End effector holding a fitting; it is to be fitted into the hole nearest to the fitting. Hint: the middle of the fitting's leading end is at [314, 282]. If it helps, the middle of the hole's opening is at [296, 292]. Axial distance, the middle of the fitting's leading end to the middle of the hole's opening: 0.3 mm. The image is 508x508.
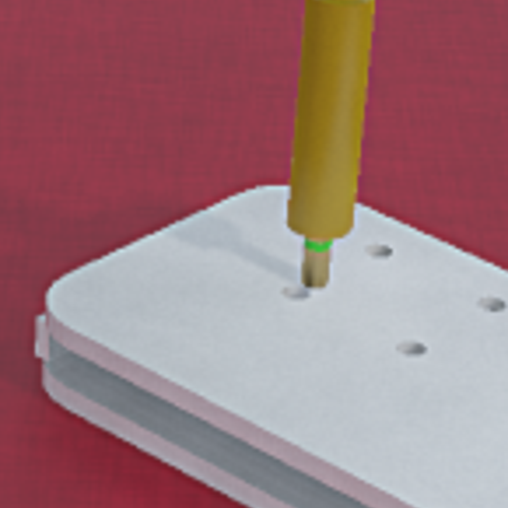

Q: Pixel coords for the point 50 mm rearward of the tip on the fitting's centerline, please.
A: [339, 6]
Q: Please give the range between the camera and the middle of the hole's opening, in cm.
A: 52.0 cm
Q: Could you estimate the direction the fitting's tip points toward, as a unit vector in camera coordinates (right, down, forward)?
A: [-0.07, 0.89, 0.46]
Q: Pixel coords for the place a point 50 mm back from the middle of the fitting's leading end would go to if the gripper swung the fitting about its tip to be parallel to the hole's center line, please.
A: [340, 6]
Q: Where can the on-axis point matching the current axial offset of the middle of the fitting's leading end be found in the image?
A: [296, 291]
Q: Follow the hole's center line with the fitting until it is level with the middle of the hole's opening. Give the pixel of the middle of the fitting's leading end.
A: [314, 284]
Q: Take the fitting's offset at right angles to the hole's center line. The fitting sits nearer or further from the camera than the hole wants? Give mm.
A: Further, 3.3 mm.
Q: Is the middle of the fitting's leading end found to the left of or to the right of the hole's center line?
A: Right
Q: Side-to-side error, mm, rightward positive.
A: 2.8 mm
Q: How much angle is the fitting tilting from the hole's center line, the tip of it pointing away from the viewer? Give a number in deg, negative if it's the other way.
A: 0
